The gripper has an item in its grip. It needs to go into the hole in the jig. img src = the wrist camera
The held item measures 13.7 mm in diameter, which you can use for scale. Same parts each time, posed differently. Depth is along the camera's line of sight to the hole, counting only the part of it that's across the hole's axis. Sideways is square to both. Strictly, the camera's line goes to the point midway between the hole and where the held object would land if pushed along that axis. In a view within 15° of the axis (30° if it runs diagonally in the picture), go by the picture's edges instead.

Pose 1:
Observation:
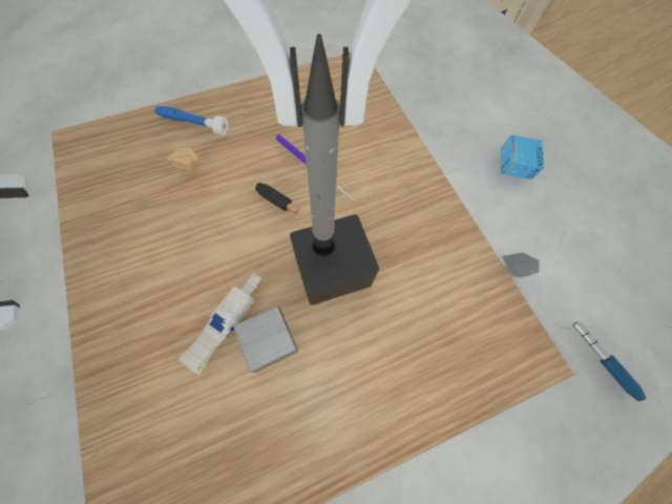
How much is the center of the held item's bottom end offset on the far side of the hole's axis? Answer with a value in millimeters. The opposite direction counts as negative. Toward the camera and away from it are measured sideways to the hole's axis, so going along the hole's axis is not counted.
0.0

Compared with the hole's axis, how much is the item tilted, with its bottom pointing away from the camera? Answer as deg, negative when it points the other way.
0

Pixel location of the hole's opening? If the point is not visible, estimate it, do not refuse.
(323, 244)

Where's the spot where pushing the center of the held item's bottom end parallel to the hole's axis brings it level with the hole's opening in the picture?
(323, 244)

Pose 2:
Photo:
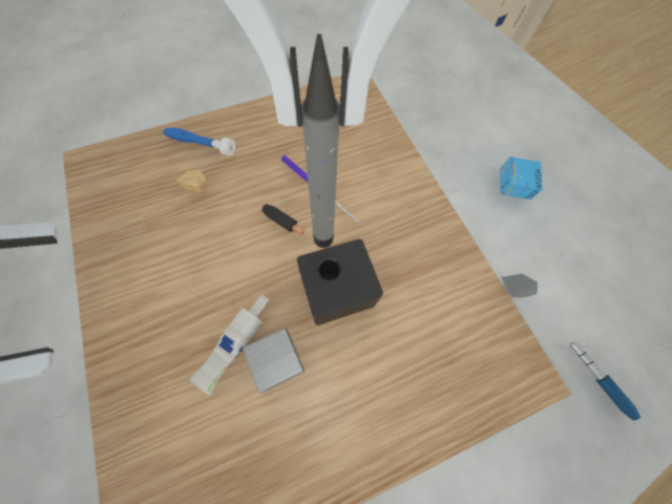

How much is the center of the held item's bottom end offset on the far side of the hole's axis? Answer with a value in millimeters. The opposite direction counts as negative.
+13.3

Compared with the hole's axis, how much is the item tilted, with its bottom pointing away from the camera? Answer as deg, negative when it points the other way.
0

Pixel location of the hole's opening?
(329, 268)

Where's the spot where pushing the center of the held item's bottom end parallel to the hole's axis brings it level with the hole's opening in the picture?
(323, 252)

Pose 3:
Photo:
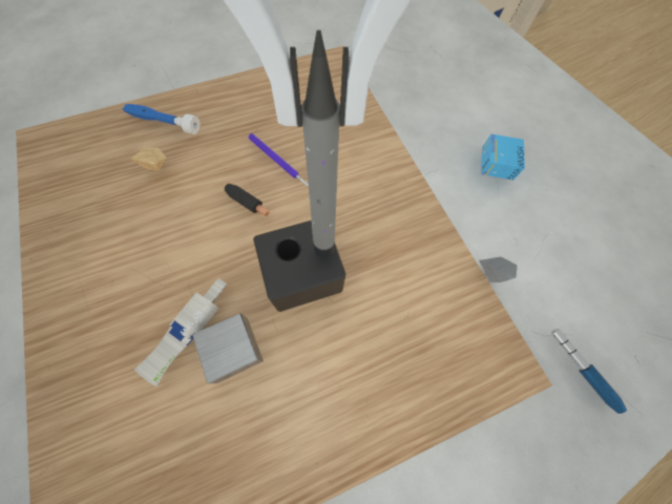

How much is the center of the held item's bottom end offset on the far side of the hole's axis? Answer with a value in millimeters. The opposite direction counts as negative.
-4.8

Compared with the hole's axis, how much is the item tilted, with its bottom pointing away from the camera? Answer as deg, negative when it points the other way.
-4

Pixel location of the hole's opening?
(288, 248)

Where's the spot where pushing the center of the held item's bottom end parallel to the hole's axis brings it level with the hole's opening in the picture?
(324, 249)

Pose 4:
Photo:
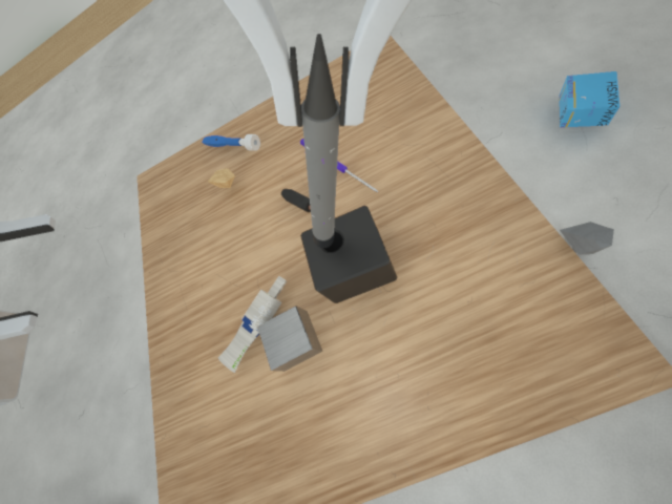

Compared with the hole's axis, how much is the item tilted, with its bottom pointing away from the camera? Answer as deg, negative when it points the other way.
+12

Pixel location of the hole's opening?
(331, 241)

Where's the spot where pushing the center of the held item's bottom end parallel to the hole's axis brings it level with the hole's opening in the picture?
(325, 242)

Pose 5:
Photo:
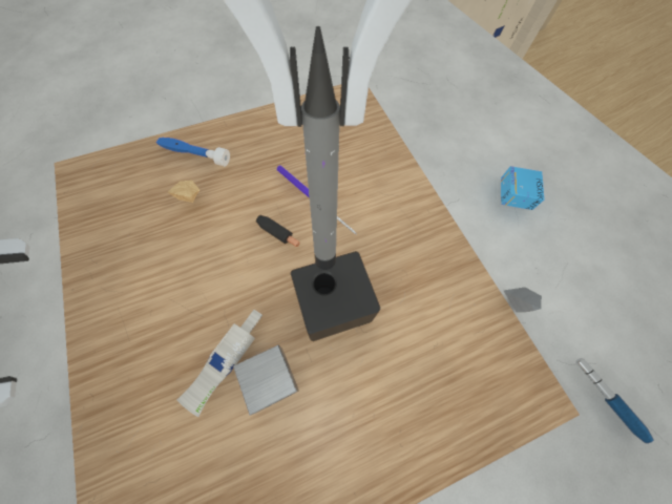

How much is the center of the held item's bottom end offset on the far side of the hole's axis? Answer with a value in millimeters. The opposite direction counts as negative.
+8.6

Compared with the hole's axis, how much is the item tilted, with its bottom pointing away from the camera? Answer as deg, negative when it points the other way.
-7

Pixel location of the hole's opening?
(324, 283)

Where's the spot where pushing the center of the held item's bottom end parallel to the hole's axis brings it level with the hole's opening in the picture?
(325, 271)

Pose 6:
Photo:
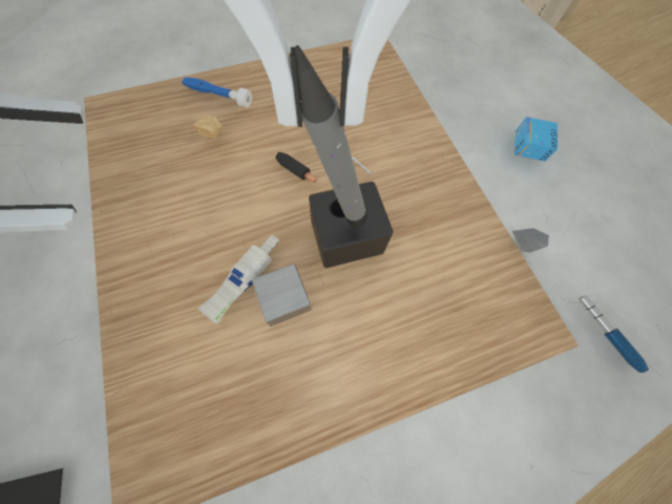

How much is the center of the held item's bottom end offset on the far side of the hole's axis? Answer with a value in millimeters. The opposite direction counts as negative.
-13.1

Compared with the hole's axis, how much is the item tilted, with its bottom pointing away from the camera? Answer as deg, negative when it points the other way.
+10

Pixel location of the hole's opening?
(340, 207)

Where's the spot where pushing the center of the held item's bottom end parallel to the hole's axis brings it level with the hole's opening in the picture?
(355, 225)

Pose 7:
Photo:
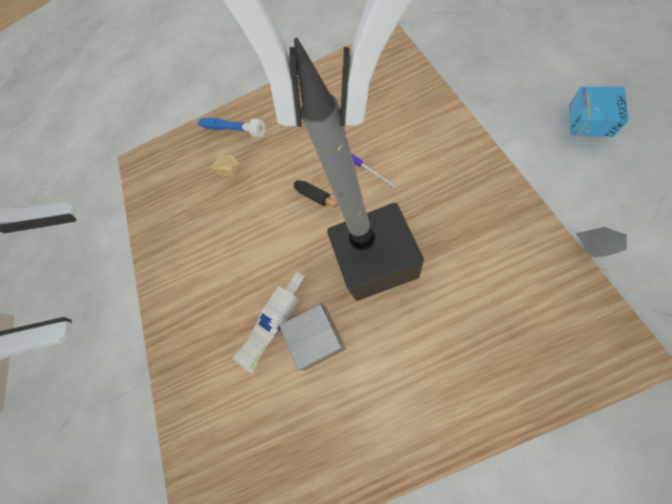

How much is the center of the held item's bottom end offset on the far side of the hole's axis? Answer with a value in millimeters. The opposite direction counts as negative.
+2.6

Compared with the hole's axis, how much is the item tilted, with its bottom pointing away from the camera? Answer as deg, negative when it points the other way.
-1

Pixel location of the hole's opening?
(361, 237)

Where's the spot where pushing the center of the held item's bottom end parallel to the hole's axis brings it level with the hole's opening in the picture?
(361, 234)

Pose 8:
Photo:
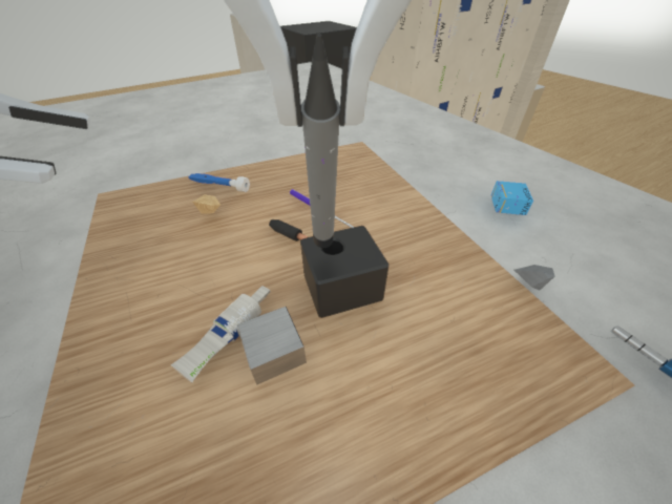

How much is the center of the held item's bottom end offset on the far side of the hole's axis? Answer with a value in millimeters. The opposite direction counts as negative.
-7.2

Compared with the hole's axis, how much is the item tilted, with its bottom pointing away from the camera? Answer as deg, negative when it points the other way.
+24

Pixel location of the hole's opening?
(332, 246)

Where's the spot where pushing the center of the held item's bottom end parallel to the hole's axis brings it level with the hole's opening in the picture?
(324, 253)
